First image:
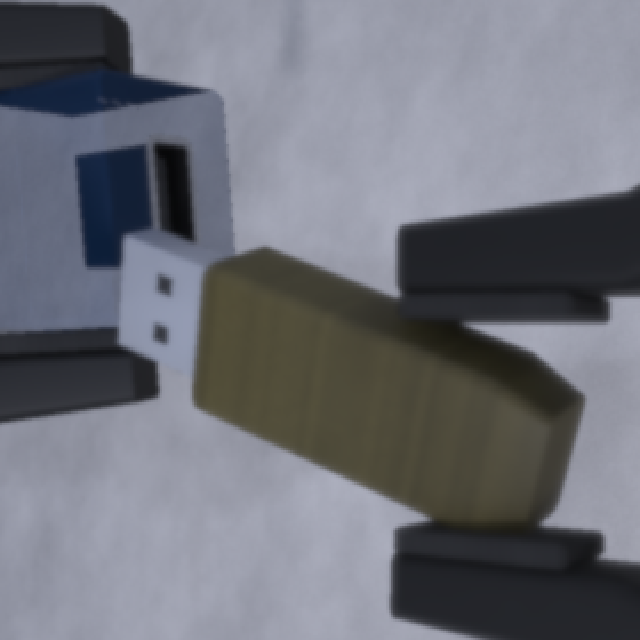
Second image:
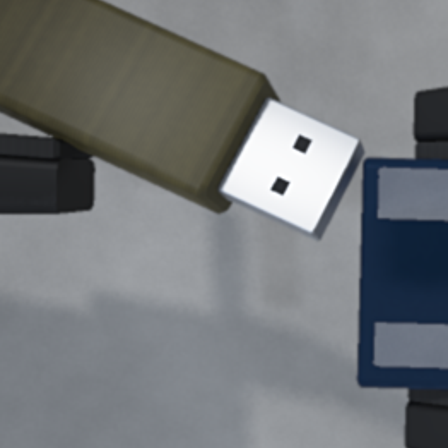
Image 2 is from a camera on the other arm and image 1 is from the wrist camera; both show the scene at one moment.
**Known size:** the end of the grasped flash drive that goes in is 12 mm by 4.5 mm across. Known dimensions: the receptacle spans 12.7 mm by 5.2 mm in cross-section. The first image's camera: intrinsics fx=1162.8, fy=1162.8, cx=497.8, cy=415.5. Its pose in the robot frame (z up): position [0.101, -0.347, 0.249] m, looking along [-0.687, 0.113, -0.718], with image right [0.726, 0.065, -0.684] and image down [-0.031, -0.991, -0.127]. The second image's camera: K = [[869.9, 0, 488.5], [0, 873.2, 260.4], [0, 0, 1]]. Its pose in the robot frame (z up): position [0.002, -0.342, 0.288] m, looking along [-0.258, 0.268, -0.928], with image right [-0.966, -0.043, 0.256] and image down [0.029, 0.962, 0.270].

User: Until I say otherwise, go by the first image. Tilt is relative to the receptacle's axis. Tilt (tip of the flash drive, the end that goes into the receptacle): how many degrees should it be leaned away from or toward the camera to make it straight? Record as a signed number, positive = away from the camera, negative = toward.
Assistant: 3.3°
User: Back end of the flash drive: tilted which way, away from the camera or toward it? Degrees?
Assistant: Away from the camera, 3.3°
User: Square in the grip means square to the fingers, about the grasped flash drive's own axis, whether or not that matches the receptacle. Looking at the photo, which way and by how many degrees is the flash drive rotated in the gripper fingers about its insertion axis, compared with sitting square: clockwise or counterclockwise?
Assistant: counterclockwise, 18.2°
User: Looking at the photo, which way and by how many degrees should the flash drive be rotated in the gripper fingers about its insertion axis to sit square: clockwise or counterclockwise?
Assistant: clockwise, 18.2°
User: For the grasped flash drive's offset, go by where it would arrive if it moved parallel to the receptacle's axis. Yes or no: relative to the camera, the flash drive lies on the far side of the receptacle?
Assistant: No
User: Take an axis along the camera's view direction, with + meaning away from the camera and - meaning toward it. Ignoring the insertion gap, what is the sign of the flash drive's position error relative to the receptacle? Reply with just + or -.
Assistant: -
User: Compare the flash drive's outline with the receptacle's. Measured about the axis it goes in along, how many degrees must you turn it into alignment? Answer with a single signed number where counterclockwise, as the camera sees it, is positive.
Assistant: -12.5 degrees
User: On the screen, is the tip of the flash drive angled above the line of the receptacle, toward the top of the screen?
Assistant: Yes
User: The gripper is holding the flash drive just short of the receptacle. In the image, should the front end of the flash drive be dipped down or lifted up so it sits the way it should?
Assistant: down
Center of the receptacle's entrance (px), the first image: (174, 202)
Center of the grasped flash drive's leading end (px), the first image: (135, 285)
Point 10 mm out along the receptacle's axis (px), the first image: (244, 193)
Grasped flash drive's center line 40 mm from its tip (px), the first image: (470, 430)
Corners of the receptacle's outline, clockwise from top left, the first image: (152, 141), (187, 146), (196, 261), (162, 260)
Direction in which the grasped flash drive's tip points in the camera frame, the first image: [-0.87, -0.37, 0.34]
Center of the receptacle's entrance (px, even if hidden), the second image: (368, 269)
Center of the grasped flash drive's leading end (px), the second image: (340, 191)
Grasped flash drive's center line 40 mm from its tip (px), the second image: (29, 48)
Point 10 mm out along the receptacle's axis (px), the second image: (287, 267)
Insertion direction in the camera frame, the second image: [1.00, 0.03, 0.02]
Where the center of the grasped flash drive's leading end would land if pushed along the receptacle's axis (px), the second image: (361, 192)
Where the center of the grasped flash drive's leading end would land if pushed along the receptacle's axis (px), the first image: (118, 287)
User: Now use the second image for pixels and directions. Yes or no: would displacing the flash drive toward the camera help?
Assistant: No
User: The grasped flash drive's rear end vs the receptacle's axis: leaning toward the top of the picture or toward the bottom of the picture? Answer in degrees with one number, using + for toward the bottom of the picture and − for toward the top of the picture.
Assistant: -22.7
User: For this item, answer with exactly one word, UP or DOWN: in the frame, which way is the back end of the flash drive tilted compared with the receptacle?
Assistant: UP
